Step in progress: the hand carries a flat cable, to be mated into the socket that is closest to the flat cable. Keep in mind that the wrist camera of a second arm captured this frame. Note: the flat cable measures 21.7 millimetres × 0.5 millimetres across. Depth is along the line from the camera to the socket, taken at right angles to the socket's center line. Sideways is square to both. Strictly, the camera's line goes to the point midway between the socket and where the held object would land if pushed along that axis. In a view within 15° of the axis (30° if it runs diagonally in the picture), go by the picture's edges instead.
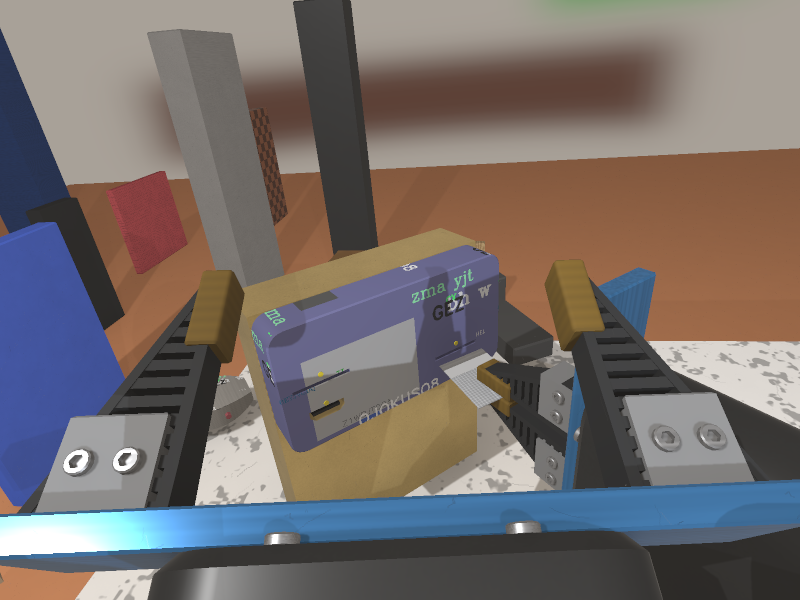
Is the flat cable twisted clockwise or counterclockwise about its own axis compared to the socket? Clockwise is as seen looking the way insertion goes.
Counterclockwise

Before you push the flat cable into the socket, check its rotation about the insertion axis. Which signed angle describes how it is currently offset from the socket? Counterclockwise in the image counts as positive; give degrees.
+3.9°

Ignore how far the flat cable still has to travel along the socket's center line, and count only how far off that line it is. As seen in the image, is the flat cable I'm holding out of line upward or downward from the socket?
downward

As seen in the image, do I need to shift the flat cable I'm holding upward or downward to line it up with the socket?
upward

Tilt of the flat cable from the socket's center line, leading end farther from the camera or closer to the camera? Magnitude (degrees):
Farther, 4.7°

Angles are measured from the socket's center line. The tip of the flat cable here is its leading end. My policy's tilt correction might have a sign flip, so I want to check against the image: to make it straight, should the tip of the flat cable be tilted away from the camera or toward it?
The tip should be tilted toward the camera.

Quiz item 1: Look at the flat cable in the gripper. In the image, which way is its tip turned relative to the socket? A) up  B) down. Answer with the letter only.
A

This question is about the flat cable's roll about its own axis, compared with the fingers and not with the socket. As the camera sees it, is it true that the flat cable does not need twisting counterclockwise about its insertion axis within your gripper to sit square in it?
Yes

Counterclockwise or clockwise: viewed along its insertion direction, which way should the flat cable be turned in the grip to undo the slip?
It should be turned clockwise in the grip.
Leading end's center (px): [460, 357]
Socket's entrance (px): [456, 349]
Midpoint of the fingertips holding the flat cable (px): [485, 376]
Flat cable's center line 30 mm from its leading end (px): [501, 396]
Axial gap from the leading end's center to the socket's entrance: 4 mm
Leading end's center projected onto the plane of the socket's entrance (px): [455, 353]
